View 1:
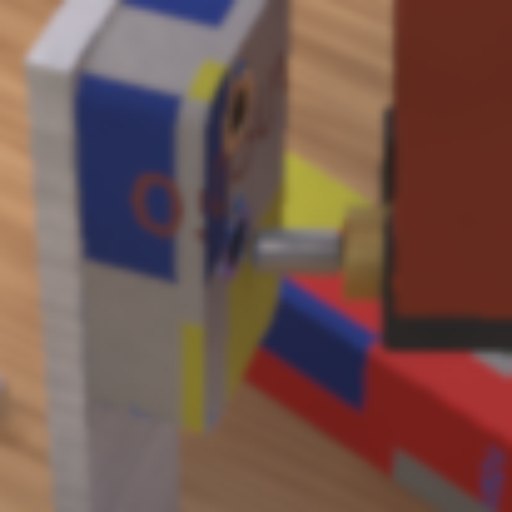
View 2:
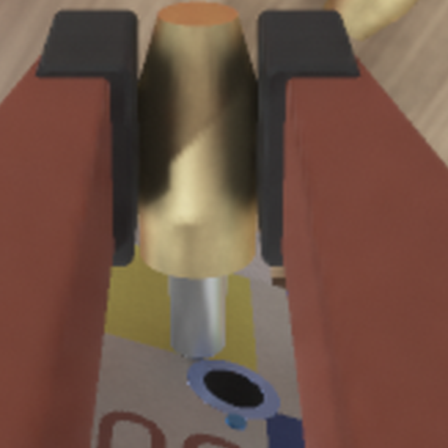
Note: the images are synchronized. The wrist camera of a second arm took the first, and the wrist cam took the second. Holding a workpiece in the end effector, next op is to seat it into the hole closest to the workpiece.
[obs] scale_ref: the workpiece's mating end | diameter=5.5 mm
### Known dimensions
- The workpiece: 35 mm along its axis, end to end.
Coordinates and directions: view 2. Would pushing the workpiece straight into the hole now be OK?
Not yet. Tilt the workpiece's tail end 17.5 deg to the right and 5.2 deg away from the viewer, pivoting on its tip. Move the workpiece 4.6 mm to the right and 3.2 mm toward the viewer. Then guide it straight in.
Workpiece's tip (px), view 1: x=252, y=250
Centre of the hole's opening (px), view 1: x=236, y=243
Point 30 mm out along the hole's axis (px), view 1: x=478, y=306
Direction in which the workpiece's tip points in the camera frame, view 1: [-1.00, -0.02, -0.01]
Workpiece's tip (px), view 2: x=197, y=349
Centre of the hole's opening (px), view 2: x=233, y=388
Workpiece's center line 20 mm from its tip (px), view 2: x=197, y=164
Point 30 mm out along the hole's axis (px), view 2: x=340, y=113
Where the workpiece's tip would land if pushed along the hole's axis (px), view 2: x=195, y=355
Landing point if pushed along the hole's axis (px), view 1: x=246, y=249

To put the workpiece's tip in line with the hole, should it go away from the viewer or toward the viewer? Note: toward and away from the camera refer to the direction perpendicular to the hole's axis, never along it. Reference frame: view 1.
Toward

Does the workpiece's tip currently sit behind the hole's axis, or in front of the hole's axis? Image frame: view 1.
Behind
